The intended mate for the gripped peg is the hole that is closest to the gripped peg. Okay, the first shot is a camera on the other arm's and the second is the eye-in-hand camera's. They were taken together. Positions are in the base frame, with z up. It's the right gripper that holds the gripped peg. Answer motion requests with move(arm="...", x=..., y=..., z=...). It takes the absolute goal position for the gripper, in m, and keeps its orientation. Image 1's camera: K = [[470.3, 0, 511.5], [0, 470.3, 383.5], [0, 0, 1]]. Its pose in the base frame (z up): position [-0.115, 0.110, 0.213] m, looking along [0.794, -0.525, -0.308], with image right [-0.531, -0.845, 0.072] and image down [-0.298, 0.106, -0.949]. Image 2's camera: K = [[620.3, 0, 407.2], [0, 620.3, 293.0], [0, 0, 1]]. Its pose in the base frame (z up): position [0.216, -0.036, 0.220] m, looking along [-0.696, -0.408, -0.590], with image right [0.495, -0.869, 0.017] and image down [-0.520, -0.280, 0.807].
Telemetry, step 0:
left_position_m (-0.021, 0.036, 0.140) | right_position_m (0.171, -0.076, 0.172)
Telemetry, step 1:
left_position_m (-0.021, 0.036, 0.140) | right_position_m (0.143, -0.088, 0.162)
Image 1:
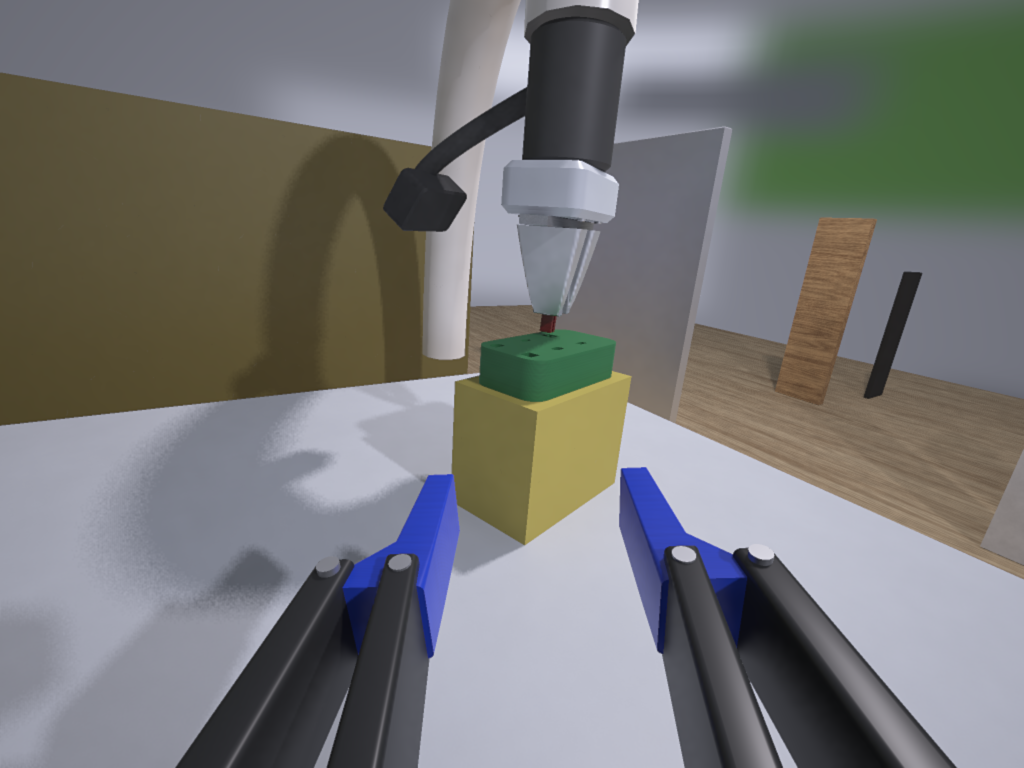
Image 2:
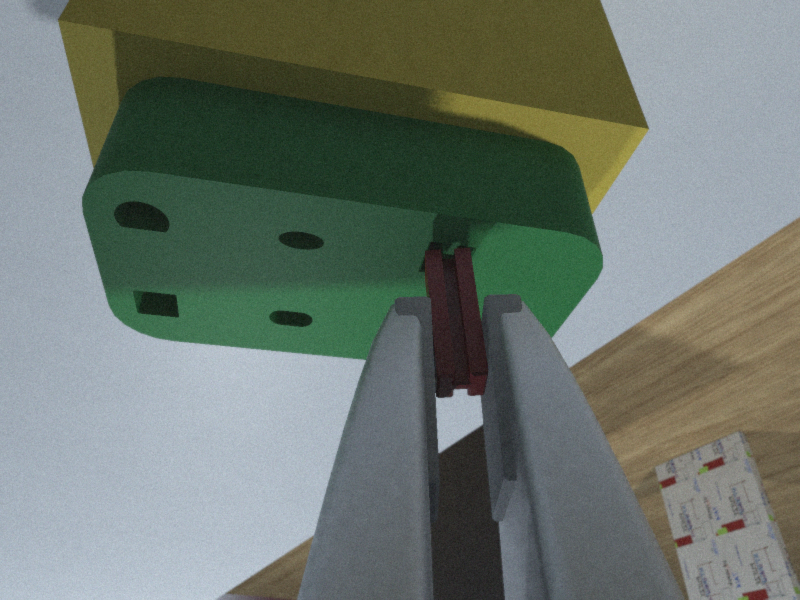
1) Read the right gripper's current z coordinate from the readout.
0.162 m
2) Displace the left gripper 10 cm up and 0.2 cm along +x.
move(arm="left", x=-0.019, y=0.036, z=0.240)
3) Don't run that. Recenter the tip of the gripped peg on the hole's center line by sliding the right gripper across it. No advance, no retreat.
move(arm="right", x=0.141, y=-0.090, z=0.162)
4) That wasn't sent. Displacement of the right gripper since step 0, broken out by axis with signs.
(-0.028, -0.012, -0.010)
